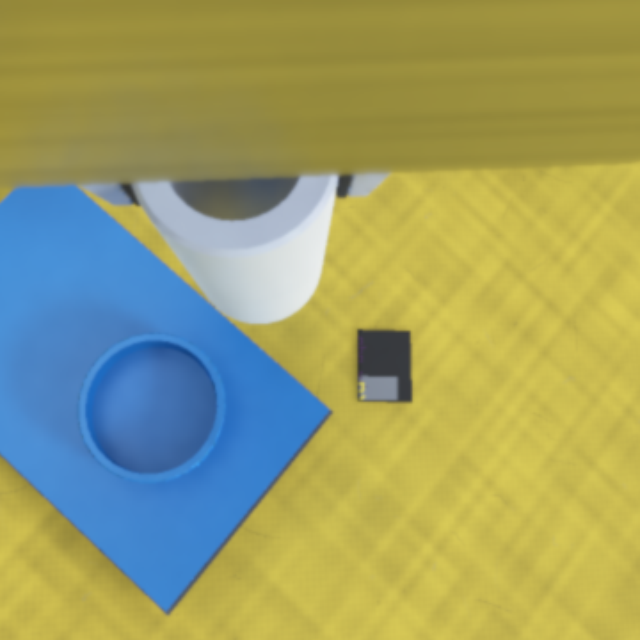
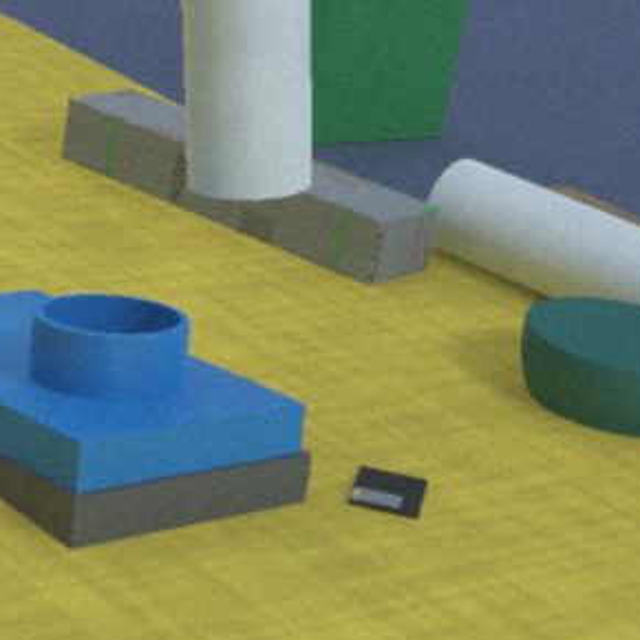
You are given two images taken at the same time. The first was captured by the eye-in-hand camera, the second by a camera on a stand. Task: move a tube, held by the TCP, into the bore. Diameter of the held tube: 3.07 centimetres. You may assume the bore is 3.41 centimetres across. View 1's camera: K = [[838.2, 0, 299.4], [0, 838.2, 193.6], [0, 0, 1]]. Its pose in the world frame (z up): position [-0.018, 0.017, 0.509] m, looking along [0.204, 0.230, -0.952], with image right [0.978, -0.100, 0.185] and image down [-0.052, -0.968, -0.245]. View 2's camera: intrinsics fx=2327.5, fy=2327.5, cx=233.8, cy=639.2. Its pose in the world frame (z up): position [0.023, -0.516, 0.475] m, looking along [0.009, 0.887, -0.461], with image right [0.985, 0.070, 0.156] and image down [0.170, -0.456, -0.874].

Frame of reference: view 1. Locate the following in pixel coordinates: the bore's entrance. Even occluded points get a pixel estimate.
(151, 405)

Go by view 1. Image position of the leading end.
(259, 260)

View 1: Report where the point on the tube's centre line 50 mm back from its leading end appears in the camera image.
(248, 212)

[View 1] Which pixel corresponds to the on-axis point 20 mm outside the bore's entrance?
(146, 398)

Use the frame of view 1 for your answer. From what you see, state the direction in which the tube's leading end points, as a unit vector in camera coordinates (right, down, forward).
[-0.01, 0.26, 0.97]

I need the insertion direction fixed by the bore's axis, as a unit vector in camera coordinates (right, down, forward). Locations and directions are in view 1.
[-0.10, 0.32, 0.94]

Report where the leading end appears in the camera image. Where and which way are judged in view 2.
(249, 183)

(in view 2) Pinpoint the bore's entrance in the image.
(111, 314)

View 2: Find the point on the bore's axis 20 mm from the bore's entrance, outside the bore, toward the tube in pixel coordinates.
(117, 232)

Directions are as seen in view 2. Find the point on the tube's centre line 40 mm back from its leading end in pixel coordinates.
(246, 19)

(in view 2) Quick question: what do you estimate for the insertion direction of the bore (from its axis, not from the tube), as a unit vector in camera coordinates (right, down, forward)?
[-0.09, 0.92, 0.39]

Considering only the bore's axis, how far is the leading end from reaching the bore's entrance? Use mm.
28.7 mm

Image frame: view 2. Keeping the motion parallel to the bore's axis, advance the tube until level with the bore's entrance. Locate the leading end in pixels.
(239, 296)

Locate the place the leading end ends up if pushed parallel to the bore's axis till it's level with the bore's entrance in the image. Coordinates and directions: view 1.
(253, 285)

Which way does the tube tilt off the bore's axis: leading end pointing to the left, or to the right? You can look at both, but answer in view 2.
right

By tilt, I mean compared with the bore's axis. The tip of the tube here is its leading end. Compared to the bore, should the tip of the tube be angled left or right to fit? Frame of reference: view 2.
Left.

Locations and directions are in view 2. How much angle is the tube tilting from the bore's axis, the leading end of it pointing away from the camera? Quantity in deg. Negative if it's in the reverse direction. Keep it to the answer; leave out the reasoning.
+3

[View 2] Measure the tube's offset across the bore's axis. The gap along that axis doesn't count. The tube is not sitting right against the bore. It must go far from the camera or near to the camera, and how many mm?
Near to the camera, by 27.4 mm.

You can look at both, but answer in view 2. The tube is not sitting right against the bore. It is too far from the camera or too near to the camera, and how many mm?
Too far from the camera, by 27.4 mm.
